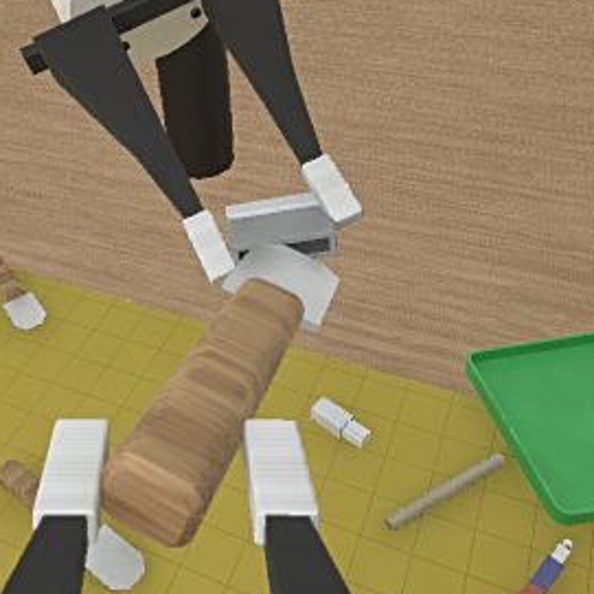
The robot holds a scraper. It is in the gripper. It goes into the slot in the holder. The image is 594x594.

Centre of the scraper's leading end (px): (301, 255)
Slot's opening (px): (284, 251)
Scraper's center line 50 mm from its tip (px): (261, 320)
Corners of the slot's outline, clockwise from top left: (237, 251), (329, 237), (331, 250), (240, 264)
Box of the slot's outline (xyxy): [237, 237, 331, 264]
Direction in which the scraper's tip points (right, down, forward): [0.36, -0.34, 0.87]
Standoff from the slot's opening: 9 mm
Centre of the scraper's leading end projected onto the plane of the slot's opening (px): (299, 244)
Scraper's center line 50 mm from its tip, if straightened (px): (318, 334)

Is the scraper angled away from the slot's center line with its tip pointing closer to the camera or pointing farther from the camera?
Farther

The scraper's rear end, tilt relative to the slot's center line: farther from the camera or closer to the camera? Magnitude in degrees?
Closer, 6°

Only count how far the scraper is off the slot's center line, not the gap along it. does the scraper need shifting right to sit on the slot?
no

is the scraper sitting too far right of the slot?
yes

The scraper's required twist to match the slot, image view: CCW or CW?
CCW

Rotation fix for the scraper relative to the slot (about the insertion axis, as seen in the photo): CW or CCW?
CCW

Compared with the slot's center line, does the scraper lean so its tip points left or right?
Right

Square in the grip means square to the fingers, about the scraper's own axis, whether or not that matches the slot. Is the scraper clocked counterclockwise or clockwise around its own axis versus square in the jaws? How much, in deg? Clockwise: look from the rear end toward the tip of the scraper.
Clockwise, 19°
